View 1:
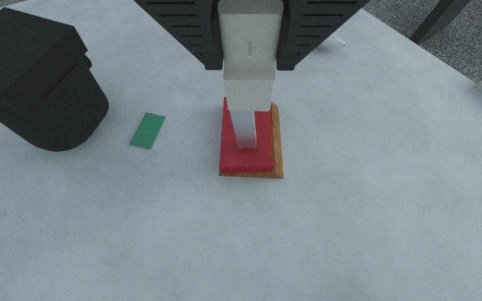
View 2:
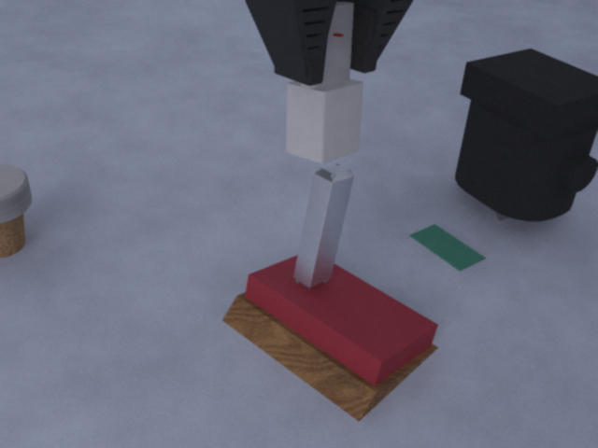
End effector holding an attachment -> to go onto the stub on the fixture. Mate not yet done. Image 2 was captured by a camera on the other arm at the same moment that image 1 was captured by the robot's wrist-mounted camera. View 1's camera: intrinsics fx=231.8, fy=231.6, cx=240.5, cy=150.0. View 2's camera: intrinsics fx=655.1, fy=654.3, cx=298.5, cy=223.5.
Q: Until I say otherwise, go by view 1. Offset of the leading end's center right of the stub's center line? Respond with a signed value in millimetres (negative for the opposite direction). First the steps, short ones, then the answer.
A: Leading end at (248, 96), stub at (240, 100)
Gap along the axis ≈ 6.0 mm
Pushed straight on, it lands at (249, 104)
Its miss has a component of 8.6 px right
Scale that way ≈ 1.95 px/mm
Offset = 8.6 / 1.95 = 4.4 mm
Final answer: 4.4
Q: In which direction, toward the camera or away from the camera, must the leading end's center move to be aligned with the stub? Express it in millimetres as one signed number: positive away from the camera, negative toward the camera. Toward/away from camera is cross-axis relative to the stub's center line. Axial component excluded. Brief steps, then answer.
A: View 1: leading end at (248, 96), stub at (240, 100)
View 2: leading end at (322, 151), stub at (335, 169)
Let g be the gap along the axis, d the offset away from view 1's camera, and s the offset to the right in view 1
s ≈ 4.4 mm
In view 1 it looks 1.0 mm out along the axis: 0.66 g + 0.75 d - 0.02 s = 1.0
In view 2 it looks 4.8 mm out along the axis: 0.93 g - 0.17 d - 0.31 s = 4.8
Solving: g = 5.9 mm, d = -3.8 mm
Final answer: 3.8
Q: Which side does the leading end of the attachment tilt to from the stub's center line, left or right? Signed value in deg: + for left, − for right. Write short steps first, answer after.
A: Leading end at (248, 96)
30 mm back along its center line: (249, 49)
If it were straight, that would be at (243, 42)
The difference has a component of 5.5 px right
At about 2.72 px/mm, that's 5.5 / 2.72 = 2.0 mm
Its rear end leans asin(2.0 / 30) = 4° that way, so its leading end points left
Final answer: 4
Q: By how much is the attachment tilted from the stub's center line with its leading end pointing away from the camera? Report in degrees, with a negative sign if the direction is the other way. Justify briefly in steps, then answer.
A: Leading end at (248, 96)
30 mm back along its center line: (249, 49)
If it were straight, that would be at (243, 42)
The difference has a component of 7.4 px toward the camera
At about 1.78 px/mm, that's 7.4 / 1.78 = 4.2 mm
Its rear end leans asin(4.2 / 30) = 8° that way, so its leading end points away from the camera
Final answer: 8
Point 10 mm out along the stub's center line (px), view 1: (238, 86)
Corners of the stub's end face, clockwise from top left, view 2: (317, 168), (337, 162), (353, 170), (333, 175)
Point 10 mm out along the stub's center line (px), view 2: (341, 141)
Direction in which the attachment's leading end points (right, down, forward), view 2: [-0.02, 0.91, 0.42]
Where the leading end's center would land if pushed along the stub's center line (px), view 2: (319, 167)
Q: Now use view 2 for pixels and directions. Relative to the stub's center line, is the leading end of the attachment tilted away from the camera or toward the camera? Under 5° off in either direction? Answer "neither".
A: neither
